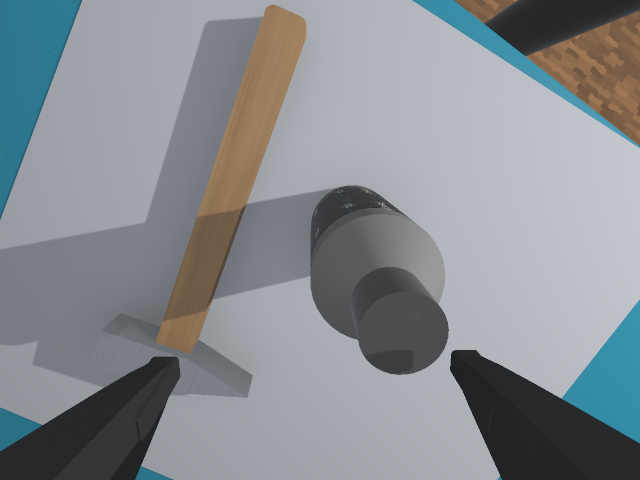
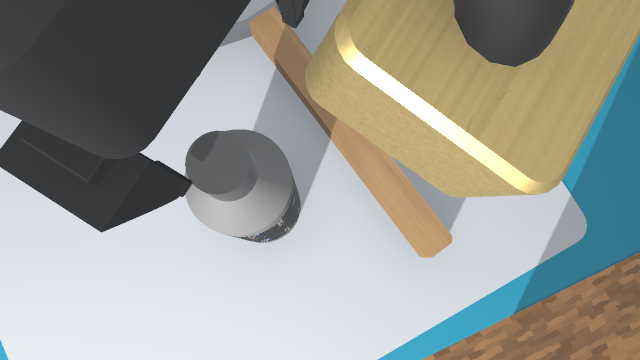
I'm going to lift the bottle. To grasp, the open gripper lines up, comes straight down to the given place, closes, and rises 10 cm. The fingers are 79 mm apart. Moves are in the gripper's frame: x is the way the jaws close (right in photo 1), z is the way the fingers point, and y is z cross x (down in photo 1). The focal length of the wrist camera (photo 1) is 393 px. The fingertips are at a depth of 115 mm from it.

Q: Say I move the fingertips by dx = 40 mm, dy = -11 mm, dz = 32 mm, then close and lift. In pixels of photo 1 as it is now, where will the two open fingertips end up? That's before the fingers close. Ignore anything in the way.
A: (315, 289) and (529, 285)

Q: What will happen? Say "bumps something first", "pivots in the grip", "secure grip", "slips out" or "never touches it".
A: secure grip

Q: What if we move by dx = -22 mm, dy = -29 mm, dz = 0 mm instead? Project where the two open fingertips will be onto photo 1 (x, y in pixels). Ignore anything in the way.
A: (88, 273) and (377, 267)

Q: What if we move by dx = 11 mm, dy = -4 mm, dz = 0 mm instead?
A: (216, 352) and (487, 346)

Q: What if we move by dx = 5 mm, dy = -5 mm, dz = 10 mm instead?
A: (205, 335) and (455, 329)

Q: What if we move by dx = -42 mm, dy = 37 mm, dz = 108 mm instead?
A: (174, 322) and (310, 320)

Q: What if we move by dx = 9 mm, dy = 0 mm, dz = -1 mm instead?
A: (211, 367) and (481, 361)

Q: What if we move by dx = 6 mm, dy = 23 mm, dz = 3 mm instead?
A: (208, 425) and (459, 419)

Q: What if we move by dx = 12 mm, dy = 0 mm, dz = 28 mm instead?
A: (239, 322) and (456, 318)
